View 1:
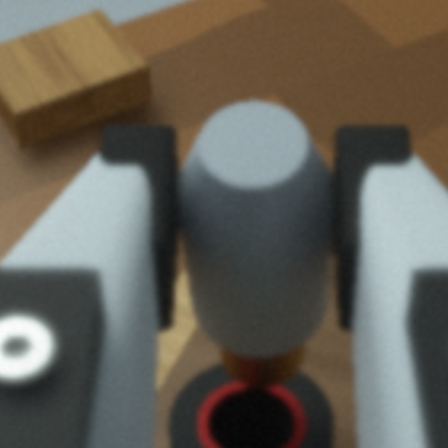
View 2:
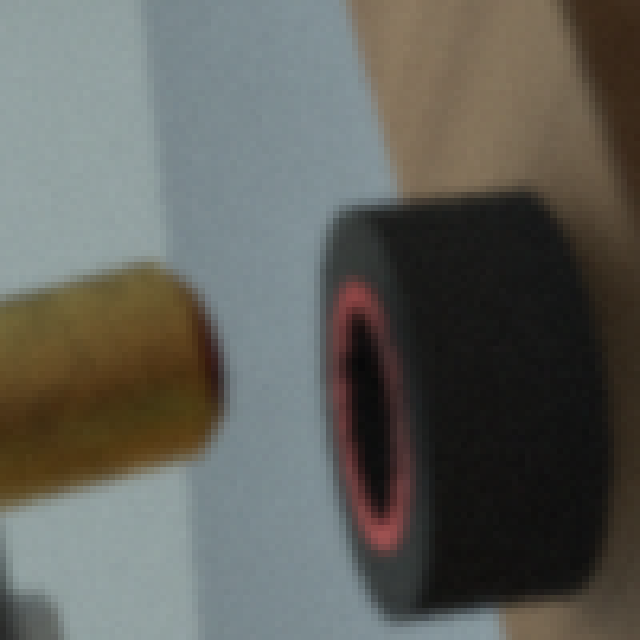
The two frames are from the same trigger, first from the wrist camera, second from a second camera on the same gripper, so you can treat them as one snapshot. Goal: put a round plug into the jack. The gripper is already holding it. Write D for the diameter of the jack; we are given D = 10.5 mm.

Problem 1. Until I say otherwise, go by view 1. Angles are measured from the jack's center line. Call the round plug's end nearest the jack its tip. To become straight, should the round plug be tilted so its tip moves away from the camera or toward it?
It should be tilted so its tip moves toward the camera.
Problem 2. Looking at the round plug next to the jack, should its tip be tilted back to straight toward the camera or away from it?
Its tip should be tilted back toward the camera.
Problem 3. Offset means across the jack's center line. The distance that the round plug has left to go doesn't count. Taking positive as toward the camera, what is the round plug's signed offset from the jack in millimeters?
-4.4 mm
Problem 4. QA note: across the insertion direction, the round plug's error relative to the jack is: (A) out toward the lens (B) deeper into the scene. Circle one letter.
B
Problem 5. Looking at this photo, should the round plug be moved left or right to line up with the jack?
It should be moved left.
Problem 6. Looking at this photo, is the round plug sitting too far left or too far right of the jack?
It's sitting too far right.
